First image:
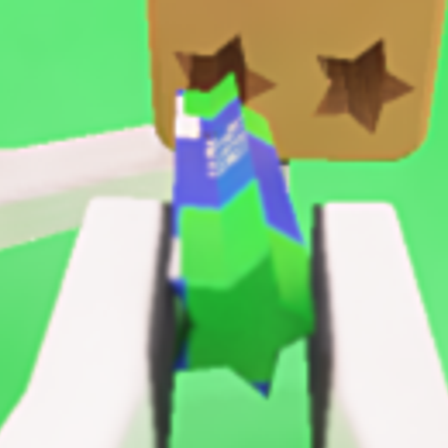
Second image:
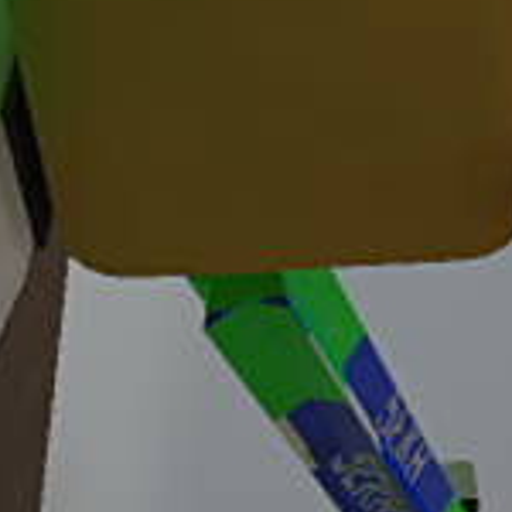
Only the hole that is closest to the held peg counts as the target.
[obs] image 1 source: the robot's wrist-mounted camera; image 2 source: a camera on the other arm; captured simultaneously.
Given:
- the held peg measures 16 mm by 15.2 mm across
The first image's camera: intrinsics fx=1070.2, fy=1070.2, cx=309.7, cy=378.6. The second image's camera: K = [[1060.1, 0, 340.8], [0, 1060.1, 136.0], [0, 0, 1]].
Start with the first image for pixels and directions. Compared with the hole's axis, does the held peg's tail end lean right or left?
right

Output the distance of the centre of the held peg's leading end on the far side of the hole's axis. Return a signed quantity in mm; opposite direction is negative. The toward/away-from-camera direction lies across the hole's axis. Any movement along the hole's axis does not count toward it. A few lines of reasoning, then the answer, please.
The first image: leading end at (217, 118), hole at (221, 84)
The second image: leading end at (242, 265), hole at (240, 189)
Let g be the gap along the axis, d the offset away from the first image's camera, and s the offset to the right in the first image
s ≈ -0.3 mm
In the first image it looks 5.8 mm out along the axis: 0.48 g + 0.88 d = 5.8
In the second image it looks 8.4 mm out along the axis: 0.7 g + 0.02 d - 0.72 s = 8.4
Solving: g = 11.7 mm, d = 0.2 mm
Answer: 0.2

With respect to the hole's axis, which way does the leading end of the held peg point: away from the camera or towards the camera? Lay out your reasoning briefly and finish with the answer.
If it were straight, the held peg would be seen about 30° from end-on
It's seen about 12° from end-on
Its tail end leans 30 - 12 = 18° towards the camera, so its leading end points away from the camera
Answer: away

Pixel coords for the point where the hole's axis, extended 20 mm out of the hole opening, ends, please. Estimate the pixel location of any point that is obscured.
(218, 142)

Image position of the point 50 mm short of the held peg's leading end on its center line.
(226, 194)

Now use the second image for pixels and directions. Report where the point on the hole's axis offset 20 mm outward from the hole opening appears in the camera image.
(247, 309)

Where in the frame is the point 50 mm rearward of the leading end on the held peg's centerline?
(369, 460)

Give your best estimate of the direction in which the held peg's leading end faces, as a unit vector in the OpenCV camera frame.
[-0.30, -0.64, -0.70]

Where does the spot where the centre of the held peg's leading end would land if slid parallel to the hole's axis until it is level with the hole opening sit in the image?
(238, 191)

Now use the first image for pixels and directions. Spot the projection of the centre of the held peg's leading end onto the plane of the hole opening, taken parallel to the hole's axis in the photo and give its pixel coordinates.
(219, 85)
